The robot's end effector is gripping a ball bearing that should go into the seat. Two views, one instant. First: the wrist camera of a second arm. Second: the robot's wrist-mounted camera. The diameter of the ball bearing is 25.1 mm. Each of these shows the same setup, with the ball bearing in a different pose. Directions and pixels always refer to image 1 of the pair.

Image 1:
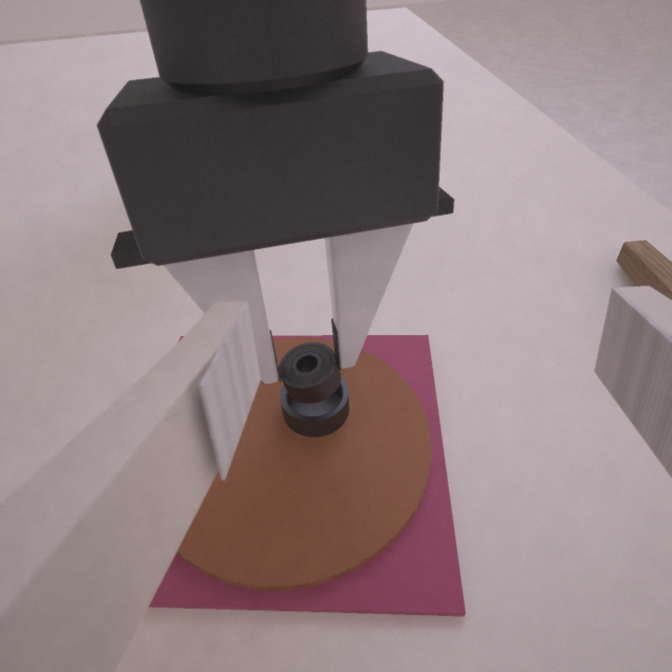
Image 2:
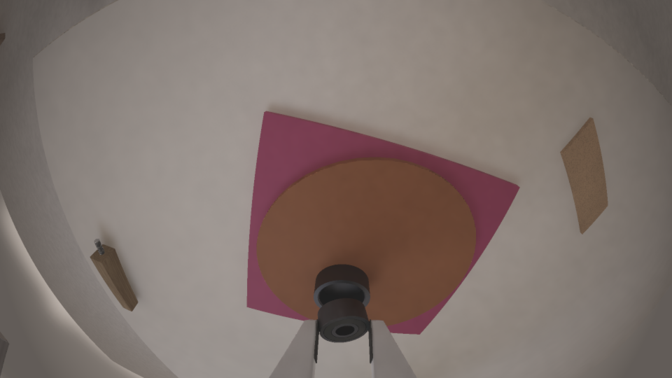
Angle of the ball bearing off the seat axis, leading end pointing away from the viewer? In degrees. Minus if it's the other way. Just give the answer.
1

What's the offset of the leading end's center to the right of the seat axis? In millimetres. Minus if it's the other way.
0
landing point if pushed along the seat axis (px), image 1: (315, 397)

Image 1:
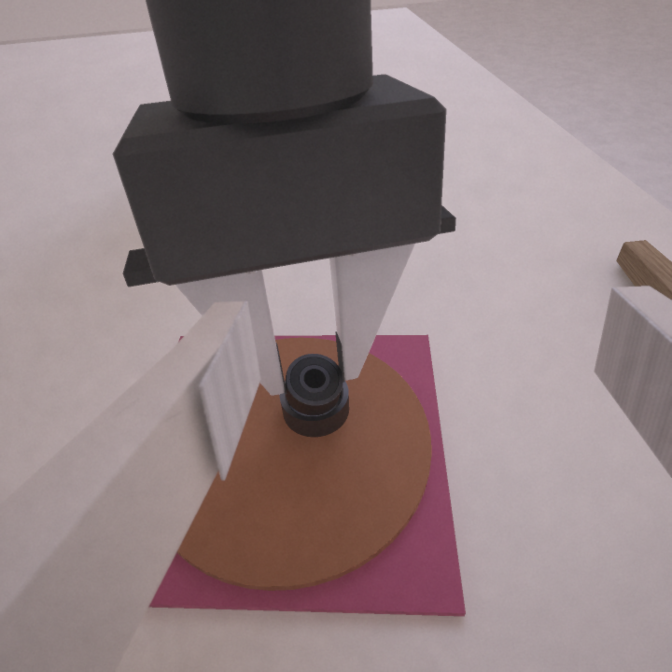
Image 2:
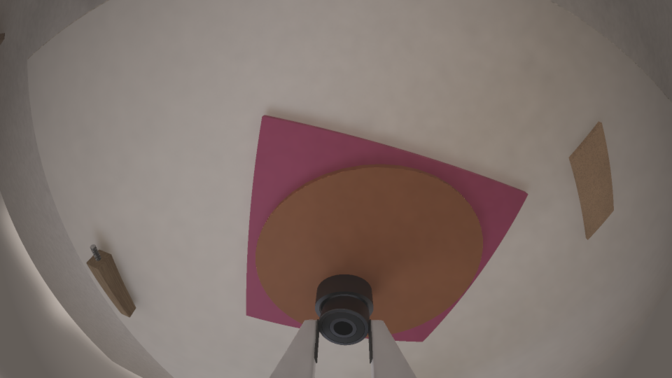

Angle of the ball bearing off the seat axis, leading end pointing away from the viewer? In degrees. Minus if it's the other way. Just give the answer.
15

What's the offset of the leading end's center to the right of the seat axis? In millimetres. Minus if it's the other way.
-1
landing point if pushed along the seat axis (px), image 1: (313, 396)

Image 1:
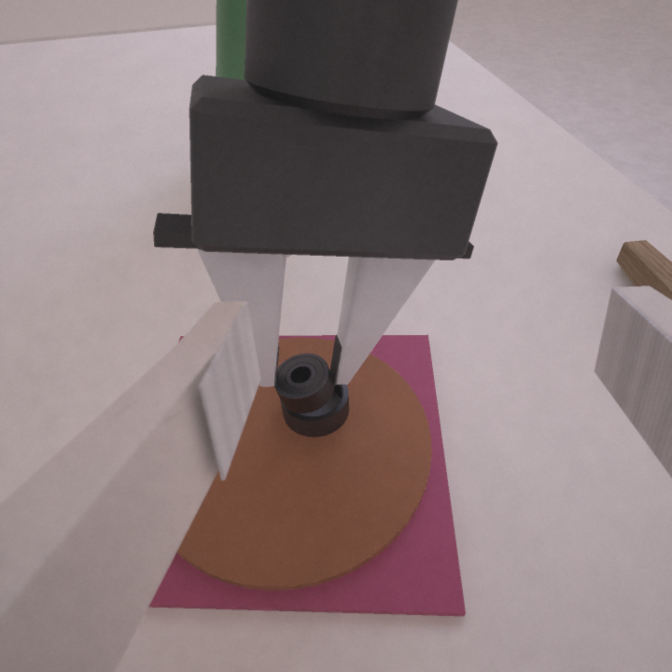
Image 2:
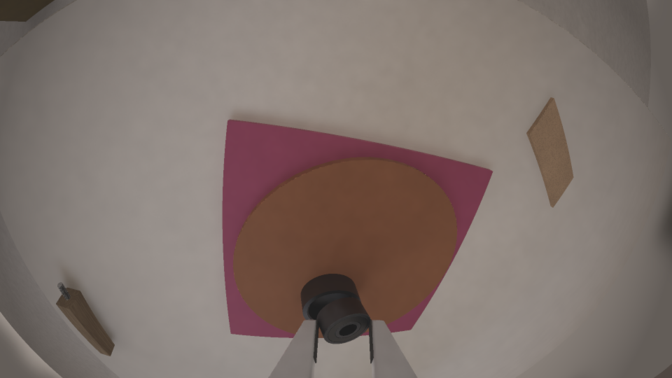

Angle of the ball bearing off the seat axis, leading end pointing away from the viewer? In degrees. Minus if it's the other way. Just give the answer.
1

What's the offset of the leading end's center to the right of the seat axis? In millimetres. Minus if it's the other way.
-3
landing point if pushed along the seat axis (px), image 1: (307, 396)

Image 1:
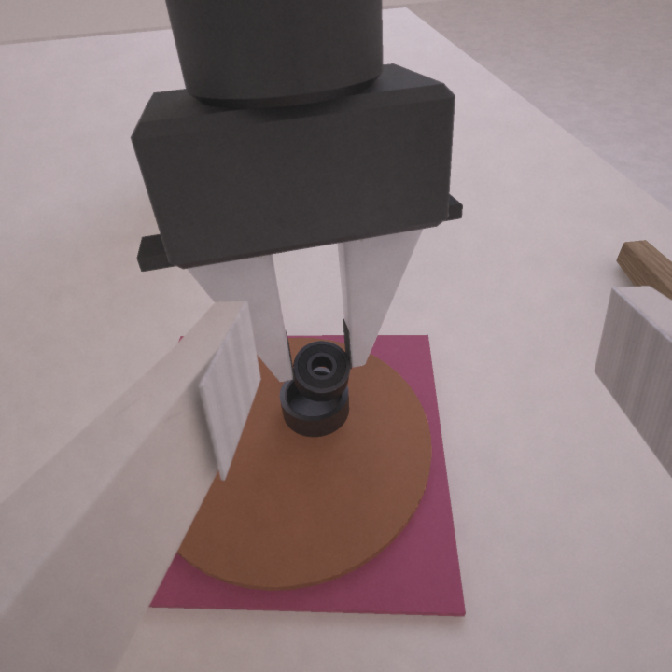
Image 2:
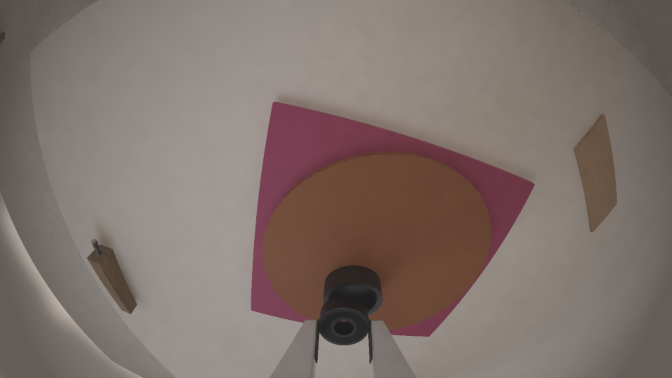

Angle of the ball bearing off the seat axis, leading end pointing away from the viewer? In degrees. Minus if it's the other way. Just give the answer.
18

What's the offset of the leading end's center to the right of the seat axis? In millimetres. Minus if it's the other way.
4
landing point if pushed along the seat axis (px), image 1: (322, 385)

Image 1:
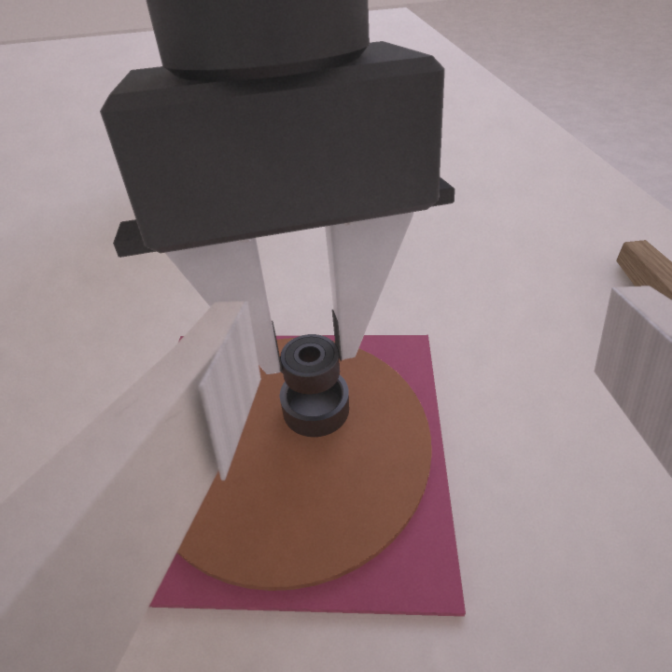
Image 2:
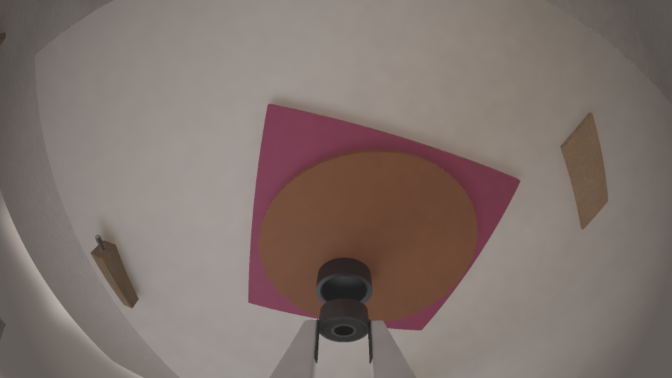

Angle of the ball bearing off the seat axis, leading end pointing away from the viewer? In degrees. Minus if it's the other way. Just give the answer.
0

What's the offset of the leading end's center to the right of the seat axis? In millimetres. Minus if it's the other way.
0
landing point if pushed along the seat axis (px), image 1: (314, 392)

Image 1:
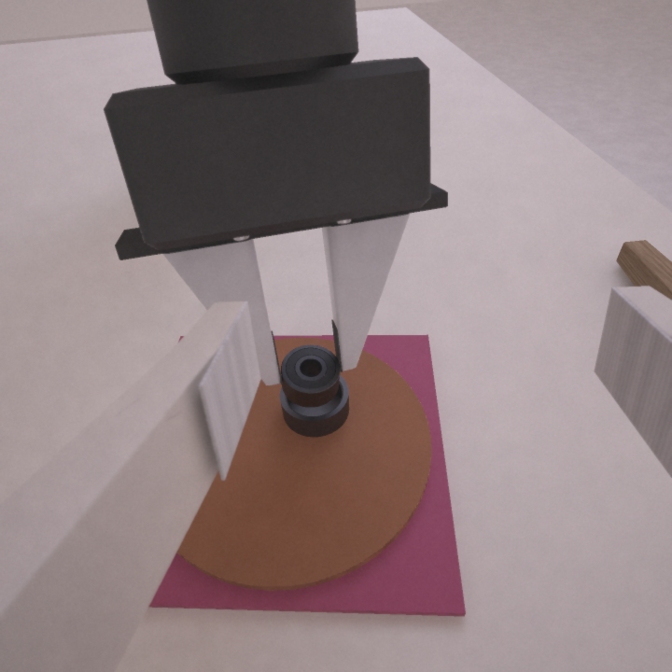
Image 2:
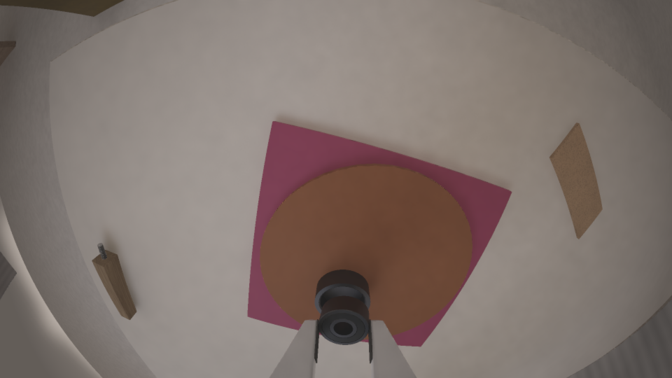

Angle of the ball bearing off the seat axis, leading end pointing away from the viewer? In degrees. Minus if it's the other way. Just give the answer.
7

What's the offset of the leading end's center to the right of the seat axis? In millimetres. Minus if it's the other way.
-1
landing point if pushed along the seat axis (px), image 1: (312, 399)
